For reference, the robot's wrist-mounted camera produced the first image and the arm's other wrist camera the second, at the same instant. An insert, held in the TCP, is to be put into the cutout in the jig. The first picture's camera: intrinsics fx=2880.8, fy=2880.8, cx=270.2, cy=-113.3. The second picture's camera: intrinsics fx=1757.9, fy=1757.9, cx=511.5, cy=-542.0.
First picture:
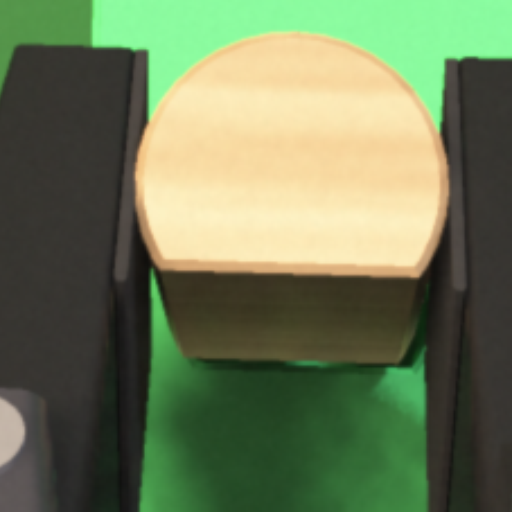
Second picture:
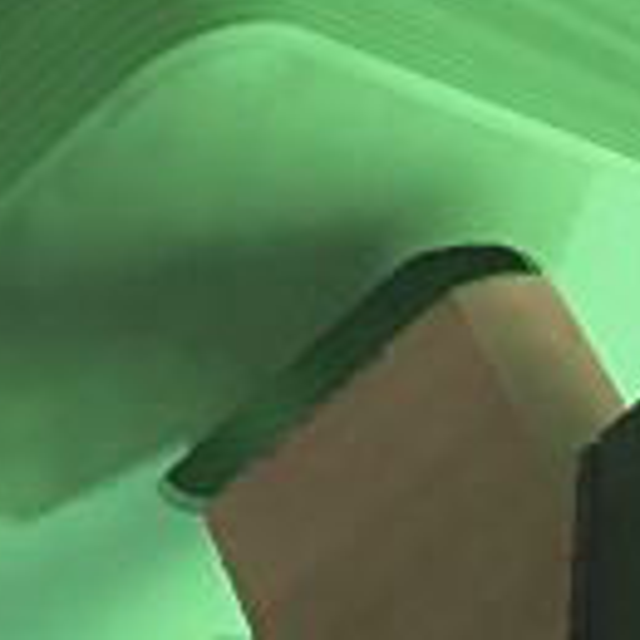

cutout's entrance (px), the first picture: (306, 288)
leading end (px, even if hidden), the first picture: (292, 287)
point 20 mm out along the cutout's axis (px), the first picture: (306, 271)
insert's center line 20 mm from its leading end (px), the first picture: (292, 223)
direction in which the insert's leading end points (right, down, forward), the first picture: [0.01, 0.29, 0.96]
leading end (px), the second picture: (383, 393)
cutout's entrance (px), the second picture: (358, 382)
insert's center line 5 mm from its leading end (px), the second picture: (449, 524)
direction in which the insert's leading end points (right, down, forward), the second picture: [-0.51, -0.62, 0.60]
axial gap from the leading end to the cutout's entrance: 0.0010 m
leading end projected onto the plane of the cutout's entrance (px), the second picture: (373, 369)
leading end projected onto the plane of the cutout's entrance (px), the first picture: (292, 288)
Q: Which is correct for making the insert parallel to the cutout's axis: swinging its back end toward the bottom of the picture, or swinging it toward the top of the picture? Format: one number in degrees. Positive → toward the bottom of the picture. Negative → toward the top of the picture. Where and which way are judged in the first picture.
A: 7
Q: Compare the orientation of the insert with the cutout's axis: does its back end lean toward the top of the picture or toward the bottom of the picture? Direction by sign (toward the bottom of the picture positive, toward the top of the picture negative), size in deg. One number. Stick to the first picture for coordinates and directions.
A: -7
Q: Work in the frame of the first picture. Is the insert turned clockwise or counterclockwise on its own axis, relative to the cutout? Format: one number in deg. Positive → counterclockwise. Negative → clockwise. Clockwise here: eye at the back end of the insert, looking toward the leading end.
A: 0
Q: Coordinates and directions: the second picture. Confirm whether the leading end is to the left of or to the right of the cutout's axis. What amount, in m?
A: right, 0.0007 m
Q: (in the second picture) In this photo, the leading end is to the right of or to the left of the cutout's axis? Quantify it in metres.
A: right, 0.0007 m
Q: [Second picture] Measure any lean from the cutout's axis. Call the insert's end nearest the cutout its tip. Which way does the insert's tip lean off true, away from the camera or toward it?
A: Toward
